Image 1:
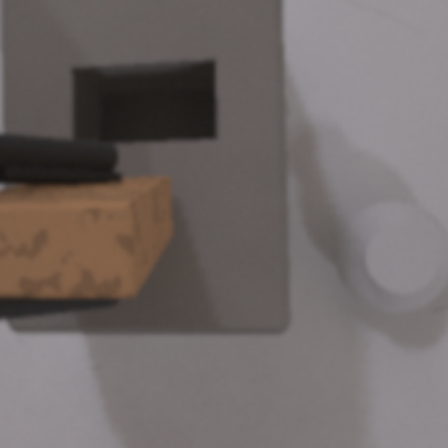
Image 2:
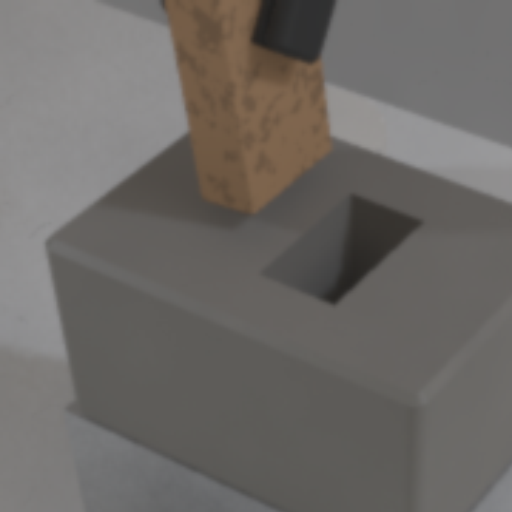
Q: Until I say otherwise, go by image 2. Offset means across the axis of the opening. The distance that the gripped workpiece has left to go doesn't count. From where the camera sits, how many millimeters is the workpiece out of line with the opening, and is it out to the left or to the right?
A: 12.4 mm, to the left

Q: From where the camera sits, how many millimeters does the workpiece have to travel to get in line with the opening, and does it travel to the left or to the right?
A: 12.4 mm, to the right

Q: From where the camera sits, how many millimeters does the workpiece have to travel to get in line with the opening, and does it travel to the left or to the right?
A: 12.4 mm, to the right

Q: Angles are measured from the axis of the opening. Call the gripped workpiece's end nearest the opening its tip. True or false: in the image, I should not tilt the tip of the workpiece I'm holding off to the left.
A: False

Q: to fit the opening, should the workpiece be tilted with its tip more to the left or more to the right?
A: left

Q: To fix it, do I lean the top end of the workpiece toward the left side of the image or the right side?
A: Right side

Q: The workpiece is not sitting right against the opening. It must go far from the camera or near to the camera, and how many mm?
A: Near to the camera, by 17.1 mm.

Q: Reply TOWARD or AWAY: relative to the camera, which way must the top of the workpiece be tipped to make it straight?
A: TOWARD

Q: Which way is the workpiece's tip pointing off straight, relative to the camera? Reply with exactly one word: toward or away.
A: toward
